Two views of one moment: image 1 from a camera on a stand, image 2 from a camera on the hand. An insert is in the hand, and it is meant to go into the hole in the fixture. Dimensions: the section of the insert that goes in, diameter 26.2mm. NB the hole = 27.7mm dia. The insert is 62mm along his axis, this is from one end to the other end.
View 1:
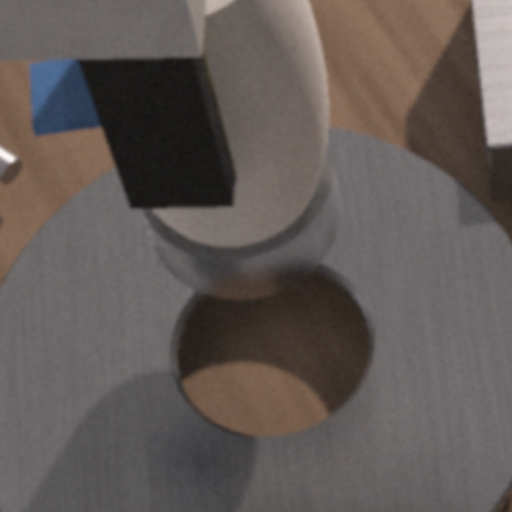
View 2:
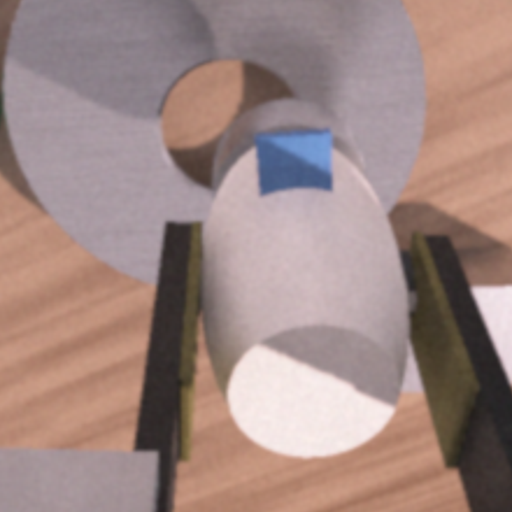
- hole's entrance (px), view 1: (272, 344)
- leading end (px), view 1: (246, 219)
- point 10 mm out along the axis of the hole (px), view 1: (263, 312)
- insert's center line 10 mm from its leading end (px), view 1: (237, 182)
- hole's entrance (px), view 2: (231, 131)
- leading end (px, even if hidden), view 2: (287, 167)
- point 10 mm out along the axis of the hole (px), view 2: (231, 152)
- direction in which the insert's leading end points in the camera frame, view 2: [-0.05, -0.58, 0.81]
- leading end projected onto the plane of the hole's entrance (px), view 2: (282, 126)
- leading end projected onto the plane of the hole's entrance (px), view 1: (263, 284)
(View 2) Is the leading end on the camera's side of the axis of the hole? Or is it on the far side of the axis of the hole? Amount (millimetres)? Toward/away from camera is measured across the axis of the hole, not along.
camera's side, 1 mm
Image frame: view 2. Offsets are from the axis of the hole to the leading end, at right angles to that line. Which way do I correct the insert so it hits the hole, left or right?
left
